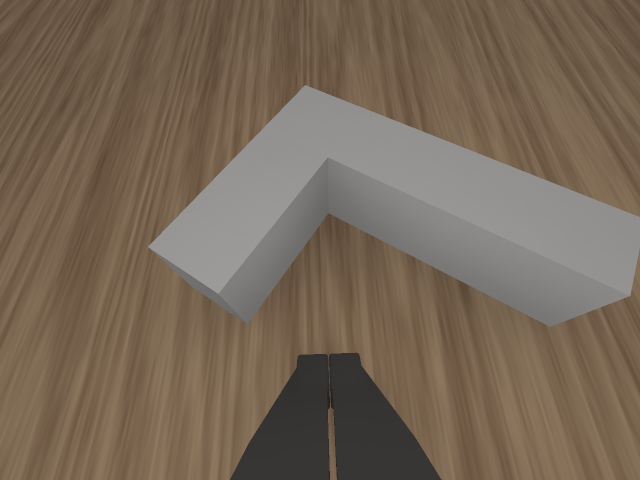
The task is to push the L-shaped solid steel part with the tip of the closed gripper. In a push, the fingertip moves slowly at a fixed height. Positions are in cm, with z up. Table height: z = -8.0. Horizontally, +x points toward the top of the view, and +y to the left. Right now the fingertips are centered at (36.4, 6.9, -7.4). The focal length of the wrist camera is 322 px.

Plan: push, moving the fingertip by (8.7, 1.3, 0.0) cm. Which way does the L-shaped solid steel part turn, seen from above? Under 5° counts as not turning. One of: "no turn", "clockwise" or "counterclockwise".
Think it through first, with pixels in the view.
The push goes from (328, 362) to (295, 149).
In the view, it goes mostly up.
The center of mass is at (369, 208). Projected to the push's height, it's at (366, 223).
The push's line passes left of the center of mass.
Pushing up, left of the center of mass, turns it clockwise.
Answer: clockwise

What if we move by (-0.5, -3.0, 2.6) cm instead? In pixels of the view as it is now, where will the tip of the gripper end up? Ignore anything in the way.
(461, 371)
